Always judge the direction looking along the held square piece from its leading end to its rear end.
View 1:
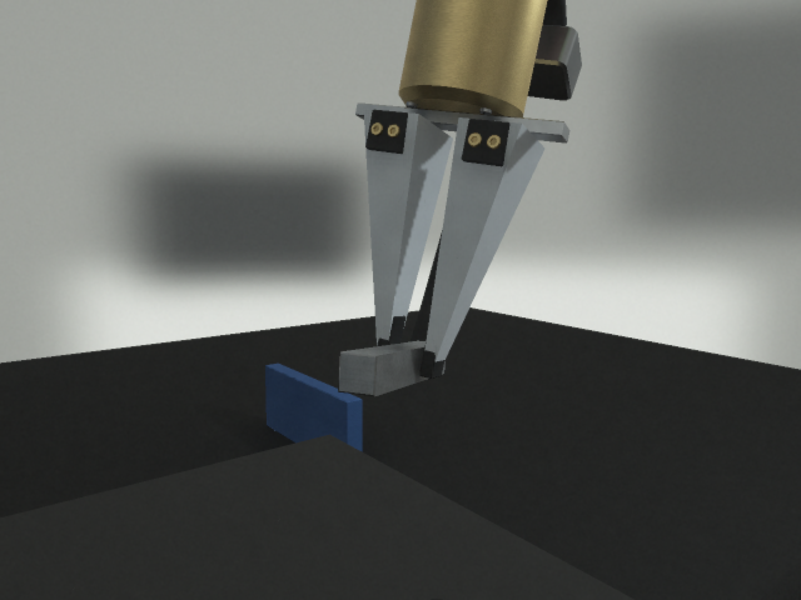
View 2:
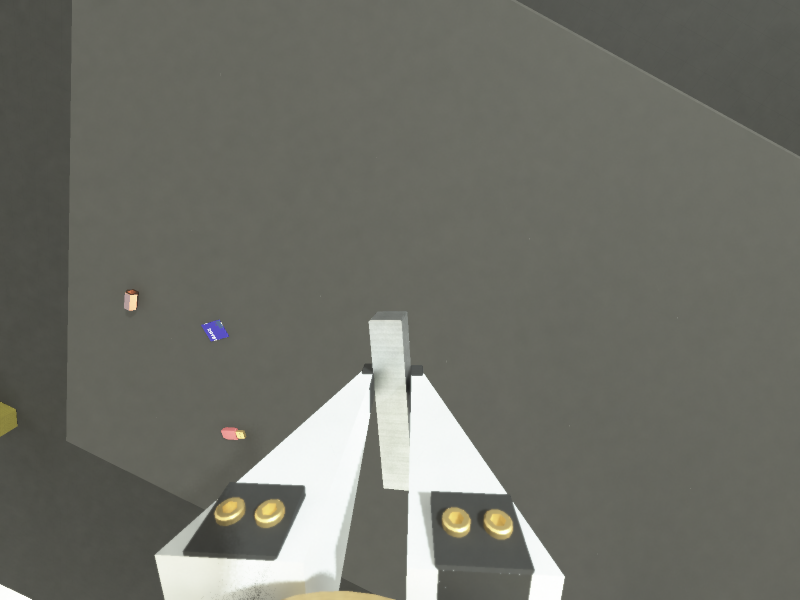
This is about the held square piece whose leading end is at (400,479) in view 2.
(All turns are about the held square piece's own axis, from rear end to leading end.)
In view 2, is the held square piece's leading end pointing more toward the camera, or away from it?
away

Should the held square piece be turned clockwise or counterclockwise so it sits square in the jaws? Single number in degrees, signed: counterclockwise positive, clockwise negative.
-9

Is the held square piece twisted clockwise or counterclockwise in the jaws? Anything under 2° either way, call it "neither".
counterclockwise
